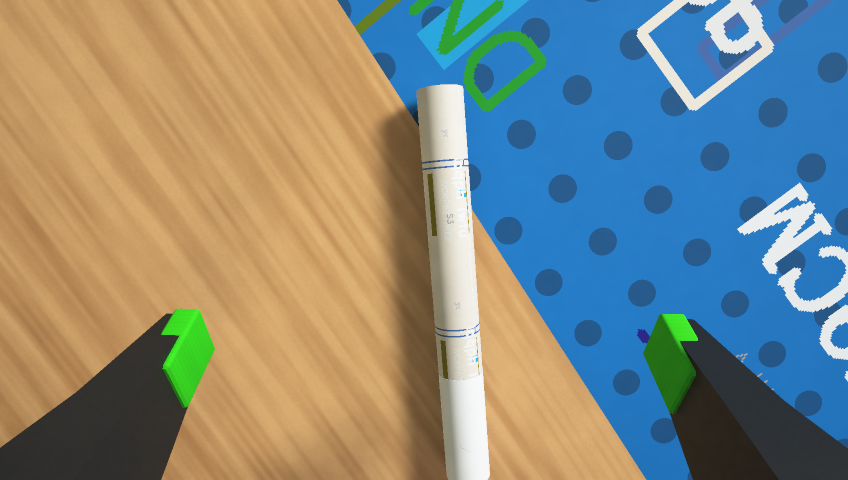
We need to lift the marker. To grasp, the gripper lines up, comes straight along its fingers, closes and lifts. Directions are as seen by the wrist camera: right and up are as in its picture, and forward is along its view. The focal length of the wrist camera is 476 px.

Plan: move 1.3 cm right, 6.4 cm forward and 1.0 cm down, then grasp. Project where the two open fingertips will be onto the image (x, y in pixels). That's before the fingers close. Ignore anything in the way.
[323, 323] and [602, 326]

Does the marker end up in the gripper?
Yes
